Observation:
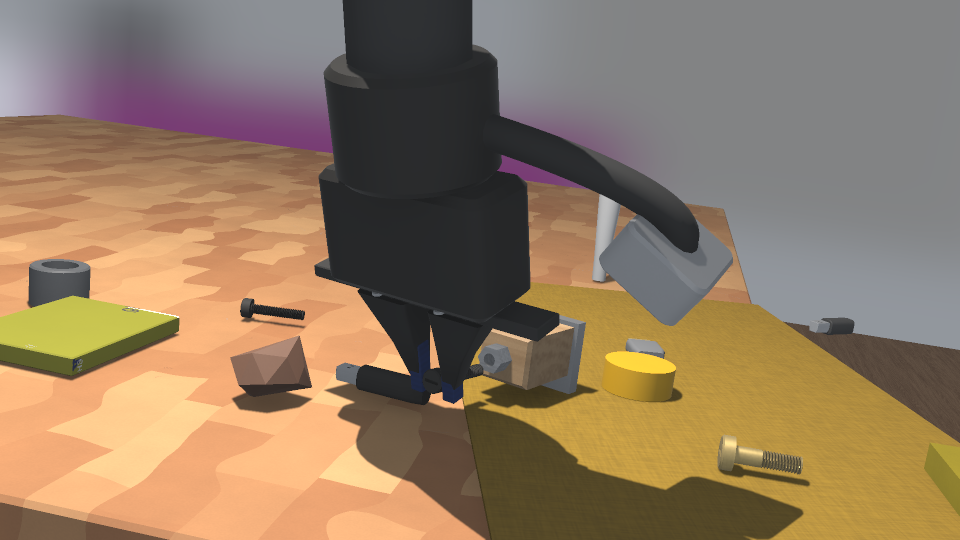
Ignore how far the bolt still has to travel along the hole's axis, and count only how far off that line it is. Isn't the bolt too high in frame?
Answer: No
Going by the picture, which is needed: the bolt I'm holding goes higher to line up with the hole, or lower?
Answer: higher
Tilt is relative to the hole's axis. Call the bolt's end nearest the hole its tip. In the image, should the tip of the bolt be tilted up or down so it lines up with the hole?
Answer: up
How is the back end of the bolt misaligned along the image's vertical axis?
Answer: Tilted up
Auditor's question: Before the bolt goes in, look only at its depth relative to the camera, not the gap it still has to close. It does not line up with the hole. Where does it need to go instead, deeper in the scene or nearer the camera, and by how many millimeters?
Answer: Nearer the camera, 5.7 mm
